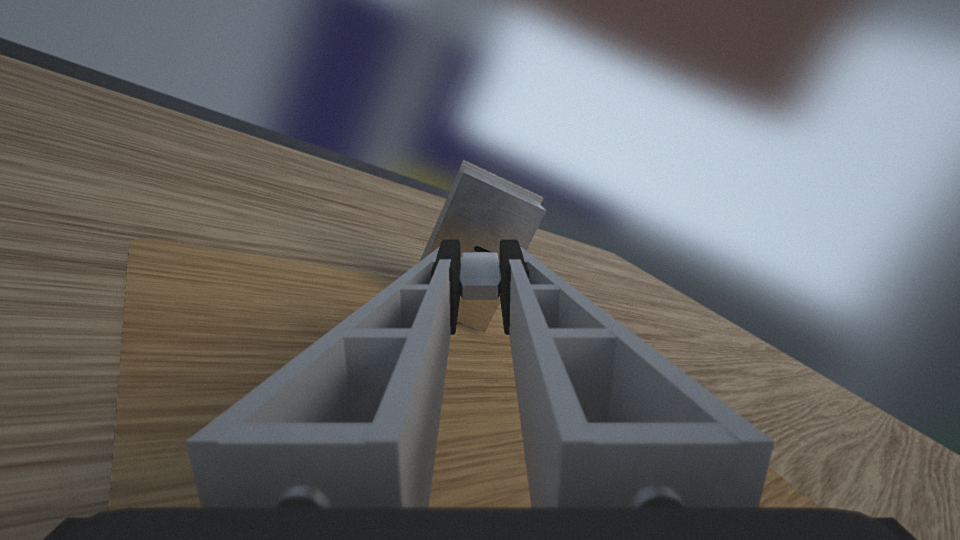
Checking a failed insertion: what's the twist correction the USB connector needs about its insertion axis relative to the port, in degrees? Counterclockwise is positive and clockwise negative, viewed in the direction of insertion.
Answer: -25°

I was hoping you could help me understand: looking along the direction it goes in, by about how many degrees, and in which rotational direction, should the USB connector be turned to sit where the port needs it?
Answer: 25° clockwise

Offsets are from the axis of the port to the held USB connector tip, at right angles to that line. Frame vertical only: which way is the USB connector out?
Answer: Toward the top

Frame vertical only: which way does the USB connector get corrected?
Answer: Toward the bottom

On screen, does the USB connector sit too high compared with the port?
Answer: Yes

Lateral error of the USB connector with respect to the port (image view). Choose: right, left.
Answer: Left

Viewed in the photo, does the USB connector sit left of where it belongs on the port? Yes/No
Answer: Yes

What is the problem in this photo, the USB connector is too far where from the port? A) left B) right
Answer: A
